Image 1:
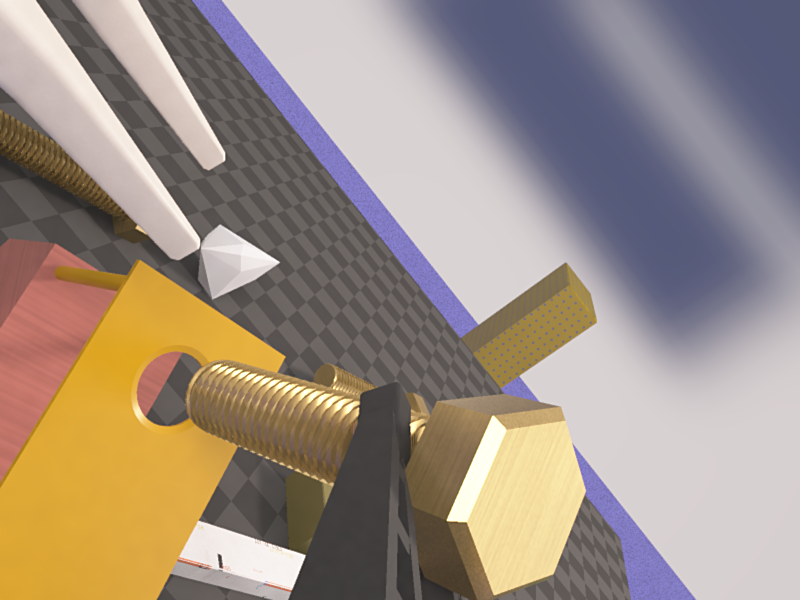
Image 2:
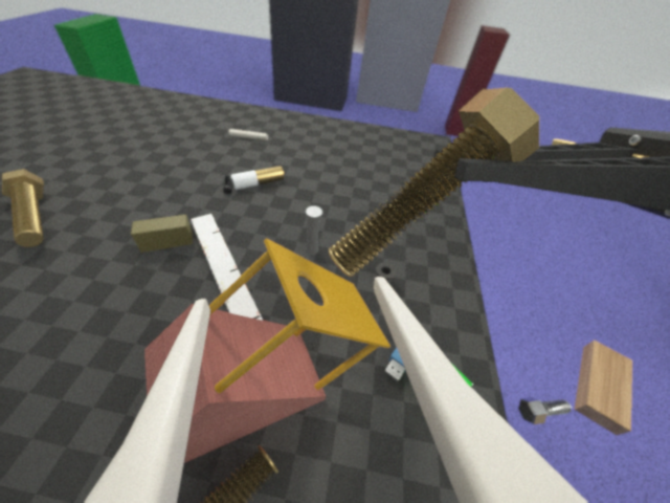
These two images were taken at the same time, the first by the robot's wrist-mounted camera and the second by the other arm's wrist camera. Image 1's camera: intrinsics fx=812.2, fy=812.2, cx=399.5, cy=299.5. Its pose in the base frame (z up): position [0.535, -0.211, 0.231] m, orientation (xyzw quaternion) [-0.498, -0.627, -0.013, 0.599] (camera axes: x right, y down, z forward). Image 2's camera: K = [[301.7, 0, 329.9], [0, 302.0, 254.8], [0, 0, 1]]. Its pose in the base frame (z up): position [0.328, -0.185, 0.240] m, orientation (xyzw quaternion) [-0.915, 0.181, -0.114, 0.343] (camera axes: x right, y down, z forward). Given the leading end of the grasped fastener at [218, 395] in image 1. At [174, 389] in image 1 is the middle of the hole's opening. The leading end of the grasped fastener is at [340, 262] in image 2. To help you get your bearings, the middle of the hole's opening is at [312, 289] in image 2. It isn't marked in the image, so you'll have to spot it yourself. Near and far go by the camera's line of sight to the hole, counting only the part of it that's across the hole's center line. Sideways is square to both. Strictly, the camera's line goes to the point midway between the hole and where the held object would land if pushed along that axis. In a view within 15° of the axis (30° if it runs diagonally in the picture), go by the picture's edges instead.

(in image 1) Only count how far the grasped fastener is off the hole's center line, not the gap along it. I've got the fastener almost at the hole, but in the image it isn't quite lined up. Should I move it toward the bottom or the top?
bottom
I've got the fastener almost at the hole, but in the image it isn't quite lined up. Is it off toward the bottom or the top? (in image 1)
top
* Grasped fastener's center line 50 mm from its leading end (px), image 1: [334, 436]
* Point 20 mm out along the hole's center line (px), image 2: [339, 266]
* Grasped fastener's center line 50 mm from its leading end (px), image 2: [416, 198]
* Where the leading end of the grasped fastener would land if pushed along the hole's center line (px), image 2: [310, 288]
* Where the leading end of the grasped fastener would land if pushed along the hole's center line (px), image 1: [178, 381]
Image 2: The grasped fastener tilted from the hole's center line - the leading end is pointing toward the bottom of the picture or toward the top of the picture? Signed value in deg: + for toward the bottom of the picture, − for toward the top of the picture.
0
